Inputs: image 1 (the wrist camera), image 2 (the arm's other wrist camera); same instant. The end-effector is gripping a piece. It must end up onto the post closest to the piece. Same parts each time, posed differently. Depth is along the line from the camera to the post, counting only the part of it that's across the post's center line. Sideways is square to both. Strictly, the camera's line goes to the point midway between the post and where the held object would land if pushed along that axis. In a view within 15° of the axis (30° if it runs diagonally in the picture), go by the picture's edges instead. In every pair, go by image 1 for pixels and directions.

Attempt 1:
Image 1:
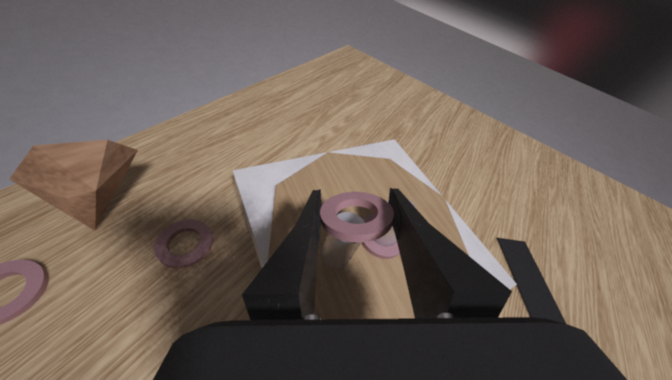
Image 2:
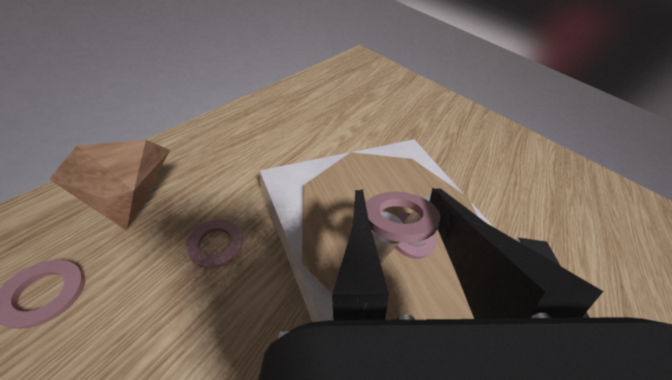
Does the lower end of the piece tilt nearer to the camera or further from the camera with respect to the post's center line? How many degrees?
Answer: 14° nearer
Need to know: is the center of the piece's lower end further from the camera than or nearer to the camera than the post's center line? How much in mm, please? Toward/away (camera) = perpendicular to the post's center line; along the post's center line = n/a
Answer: 5 mm nearer
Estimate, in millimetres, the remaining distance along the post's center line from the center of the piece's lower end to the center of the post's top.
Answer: 19 mm

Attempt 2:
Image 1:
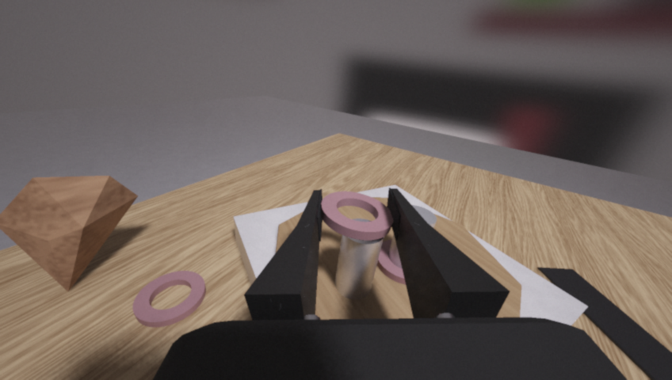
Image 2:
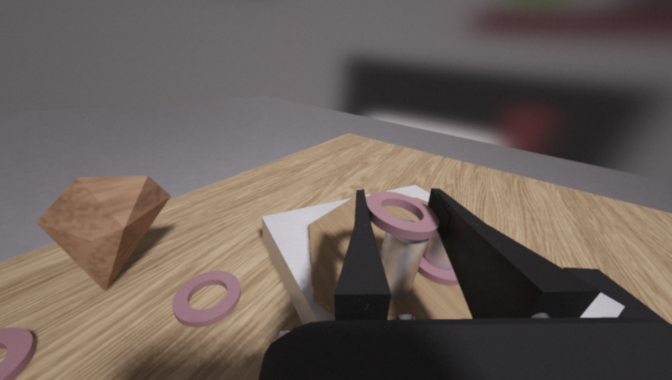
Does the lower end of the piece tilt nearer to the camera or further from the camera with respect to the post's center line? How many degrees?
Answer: 1° nearer
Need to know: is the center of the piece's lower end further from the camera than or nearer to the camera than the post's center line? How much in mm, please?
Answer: 4 mm further
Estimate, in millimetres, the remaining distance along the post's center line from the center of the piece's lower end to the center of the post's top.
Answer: 5 mm
